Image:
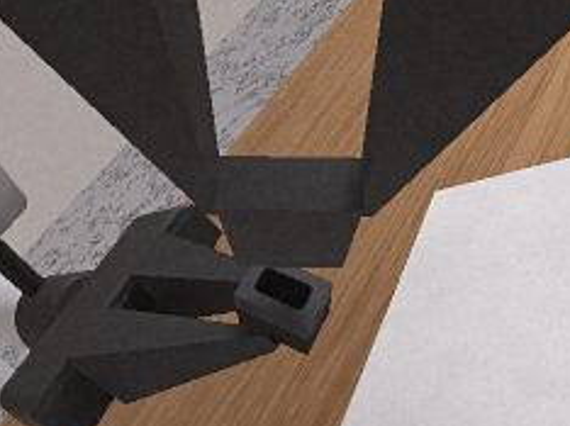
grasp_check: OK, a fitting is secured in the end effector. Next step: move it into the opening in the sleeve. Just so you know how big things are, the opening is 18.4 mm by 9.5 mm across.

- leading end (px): (290, 256)
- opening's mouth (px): (283, 288)
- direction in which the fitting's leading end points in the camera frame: [0.00, 0.39, 0.92]
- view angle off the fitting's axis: 19°
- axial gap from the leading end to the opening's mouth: 14 mm
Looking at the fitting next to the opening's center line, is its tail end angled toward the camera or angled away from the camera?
toward
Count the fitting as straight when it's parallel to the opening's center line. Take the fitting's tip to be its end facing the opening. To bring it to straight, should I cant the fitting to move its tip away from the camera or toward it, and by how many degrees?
Tip toward the camera, 12°
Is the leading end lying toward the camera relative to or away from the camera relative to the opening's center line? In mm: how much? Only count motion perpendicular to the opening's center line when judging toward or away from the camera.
away, 5 mm
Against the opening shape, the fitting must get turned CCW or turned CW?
CW
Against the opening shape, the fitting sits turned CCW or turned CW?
CCW
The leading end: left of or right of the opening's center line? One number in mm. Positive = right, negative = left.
3
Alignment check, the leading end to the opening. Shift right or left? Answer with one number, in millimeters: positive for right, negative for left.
-3
